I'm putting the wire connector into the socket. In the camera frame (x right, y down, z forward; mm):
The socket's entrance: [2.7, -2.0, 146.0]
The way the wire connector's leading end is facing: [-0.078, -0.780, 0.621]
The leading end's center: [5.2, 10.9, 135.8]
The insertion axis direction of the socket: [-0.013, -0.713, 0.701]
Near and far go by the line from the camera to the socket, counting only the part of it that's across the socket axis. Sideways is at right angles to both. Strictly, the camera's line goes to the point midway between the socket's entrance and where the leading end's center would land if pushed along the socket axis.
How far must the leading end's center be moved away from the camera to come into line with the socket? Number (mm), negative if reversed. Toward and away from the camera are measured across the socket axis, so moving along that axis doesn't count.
-1.9
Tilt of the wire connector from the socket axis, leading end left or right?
Left
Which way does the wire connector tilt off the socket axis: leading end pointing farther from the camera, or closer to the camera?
Closer
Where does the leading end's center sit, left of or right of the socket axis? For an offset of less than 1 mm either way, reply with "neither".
Right
